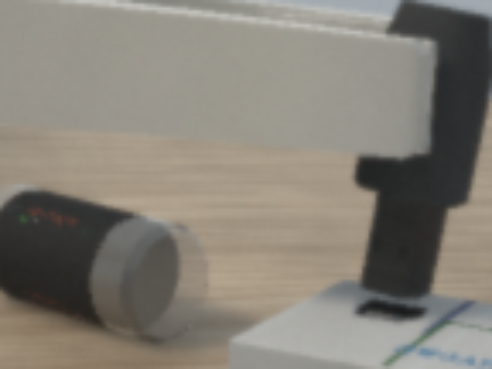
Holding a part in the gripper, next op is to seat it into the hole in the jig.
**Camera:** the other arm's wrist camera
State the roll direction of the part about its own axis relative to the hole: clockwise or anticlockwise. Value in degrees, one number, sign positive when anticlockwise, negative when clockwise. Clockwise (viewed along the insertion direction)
+2
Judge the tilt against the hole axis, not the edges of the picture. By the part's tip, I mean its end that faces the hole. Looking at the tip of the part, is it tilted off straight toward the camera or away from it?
Toward
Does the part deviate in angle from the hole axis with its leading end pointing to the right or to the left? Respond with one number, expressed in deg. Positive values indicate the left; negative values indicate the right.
+8
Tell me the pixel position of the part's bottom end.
[391, 290]
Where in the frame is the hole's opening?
[389, 311]
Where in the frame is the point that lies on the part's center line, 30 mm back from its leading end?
[440, 44]
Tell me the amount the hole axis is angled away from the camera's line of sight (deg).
74°
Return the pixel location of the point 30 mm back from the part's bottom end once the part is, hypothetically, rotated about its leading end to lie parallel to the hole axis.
[405, 40]
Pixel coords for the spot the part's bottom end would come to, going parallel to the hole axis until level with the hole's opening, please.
[390, 309]
